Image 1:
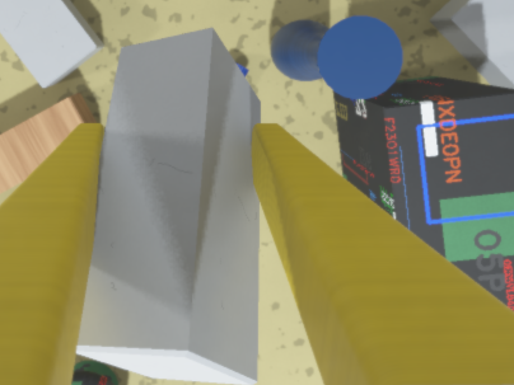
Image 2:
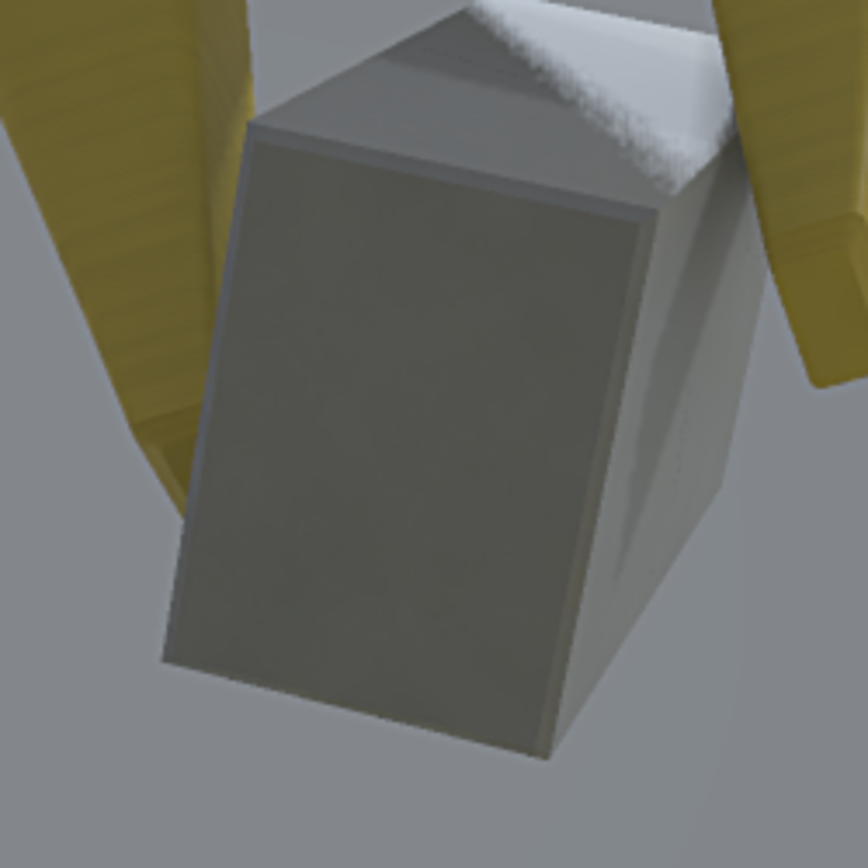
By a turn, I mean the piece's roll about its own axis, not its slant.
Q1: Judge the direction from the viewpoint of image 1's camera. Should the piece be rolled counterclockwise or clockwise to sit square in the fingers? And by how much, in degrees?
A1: 28 degrees clockwise
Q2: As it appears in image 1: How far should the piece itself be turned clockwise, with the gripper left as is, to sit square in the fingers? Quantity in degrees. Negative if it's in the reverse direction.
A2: 28
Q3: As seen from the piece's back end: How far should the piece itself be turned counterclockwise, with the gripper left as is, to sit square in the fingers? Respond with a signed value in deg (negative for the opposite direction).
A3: -28
